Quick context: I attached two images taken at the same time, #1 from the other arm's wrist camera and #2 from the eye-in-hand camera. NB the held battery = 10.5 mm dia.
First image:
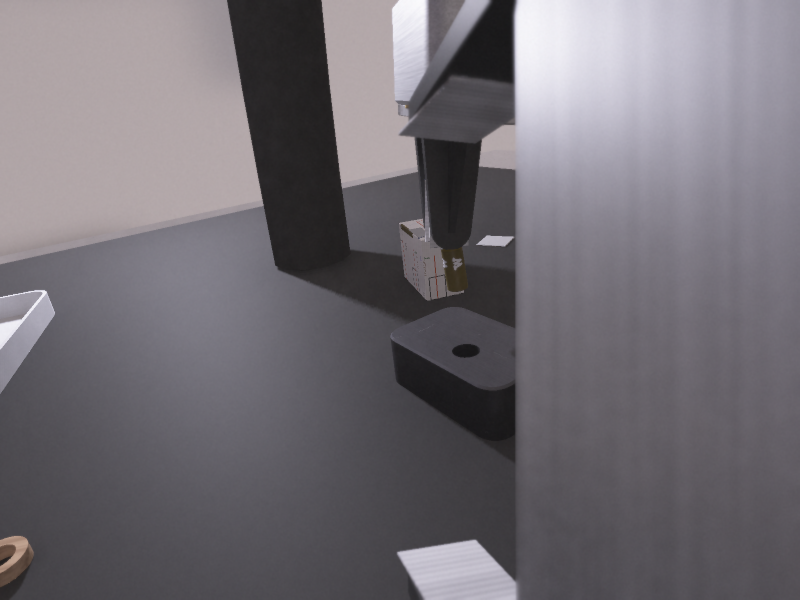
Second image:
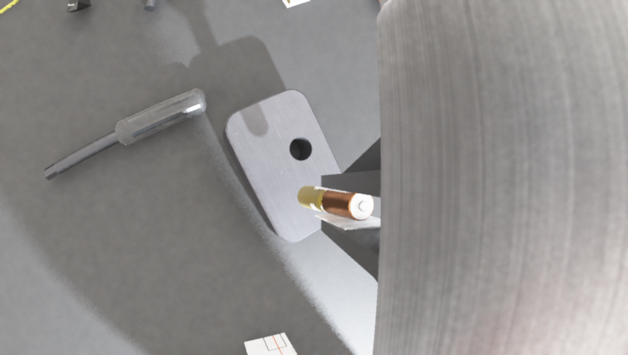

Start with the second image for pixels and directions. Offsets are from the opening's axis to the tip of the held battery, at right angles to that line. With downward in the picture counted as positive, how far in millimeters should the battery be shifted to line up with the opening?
-24.4 mm
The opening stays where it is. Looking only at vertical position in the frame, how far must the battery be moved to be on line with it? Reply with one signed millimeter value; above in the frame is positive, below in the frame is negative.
+24.4 mm
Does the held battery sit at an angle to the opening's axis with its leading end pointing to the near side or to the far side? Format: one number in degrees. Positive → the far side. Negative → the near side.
-5
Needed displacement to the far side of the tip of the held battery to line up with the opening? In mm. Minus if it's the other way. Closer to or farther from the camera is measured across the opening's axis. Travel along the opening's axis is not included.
5.9
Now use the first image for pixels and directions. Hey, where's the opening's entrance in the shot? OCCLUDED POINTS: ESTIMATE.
(466, 350)
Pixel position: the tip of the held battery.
(457, 288)
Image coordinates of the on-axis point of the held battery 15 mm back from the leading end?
(453, 260)
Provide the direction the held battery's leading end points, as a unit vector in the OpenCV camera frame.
[0.19, 0.91, 0.37]
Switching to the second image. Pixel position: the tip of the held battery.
(307, 196)
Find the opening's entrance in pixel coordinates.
(300, 148)
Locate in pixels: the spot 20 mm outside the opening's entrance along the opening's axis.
(313, 144)
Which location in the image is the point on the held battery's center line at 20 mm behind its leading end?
(327, 199)
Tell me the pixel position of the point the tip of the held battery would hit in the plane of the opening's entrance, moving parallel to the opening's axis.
(293, 193)
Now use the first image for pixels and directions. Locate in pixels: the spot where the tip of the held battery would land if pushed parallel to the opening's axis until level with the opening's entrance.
(460, 327)
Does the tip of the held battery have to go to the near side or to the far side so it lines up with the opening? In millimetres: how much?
near side, 25.0 mm
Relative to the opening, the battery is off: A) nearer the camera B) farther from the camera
B
